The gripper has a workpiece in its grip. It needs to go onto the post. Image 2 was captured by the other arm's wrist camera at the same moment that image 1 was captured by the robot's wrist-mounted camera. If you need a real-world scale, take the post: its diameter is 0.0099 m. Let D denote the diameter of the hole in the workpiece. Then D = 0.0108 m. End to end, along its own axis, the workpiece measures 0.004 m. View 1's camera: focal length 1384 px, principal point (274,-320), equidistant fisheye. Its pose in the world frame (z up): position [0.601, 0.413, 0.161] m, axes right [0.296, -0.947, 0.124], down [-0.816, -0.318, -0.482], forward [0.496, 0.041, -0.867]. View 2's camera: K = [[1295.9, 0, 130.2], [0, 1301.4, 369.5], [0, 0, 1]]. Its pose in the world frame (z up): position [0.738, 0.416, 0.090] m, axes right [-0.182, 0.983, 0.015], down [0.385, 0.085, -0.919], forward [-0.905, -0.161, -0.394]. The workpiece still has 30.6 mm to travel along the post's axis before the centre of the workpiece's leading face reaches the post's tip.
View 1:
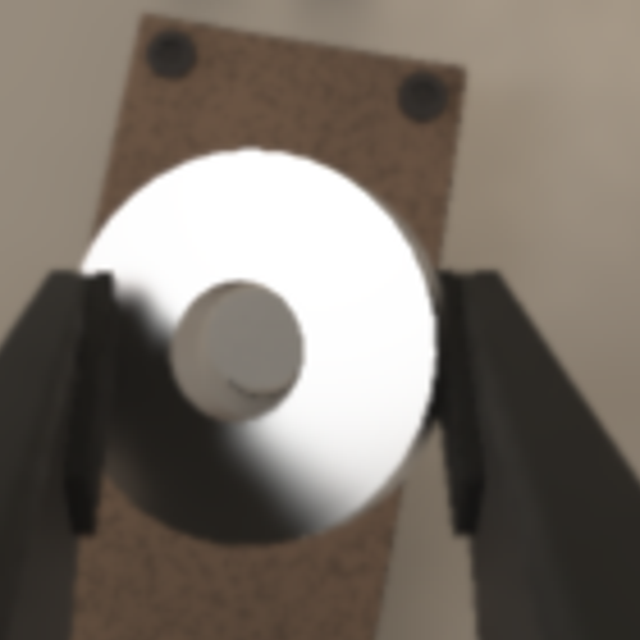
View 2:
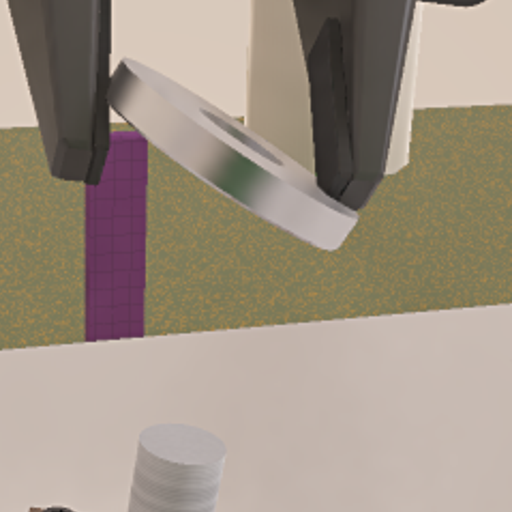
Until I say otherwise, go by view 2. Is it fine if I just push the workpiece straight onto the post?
No. Swing the workpiece's rear end 24° left and 7° to the near side, pivoting on its leading end. Shift the workpiece 0.0012 m right and 0.0024 m to the near side. Then slide it straight on.
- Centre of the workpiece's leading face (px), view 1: (261,351)
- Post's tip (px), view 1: (258,338)
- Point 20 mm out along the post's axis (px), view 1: (256,325)
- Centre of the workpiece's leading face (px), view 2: (219,170)
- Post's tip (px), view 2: (182,443)
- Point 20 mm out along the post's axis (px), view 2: (212,275)
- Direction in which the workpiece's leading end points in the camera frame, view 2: [-0.54, 0.80, 0.28]
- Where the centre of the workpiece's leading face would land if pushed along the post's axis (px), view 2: (174,432)
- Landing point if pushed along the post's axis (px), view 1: (264,365)
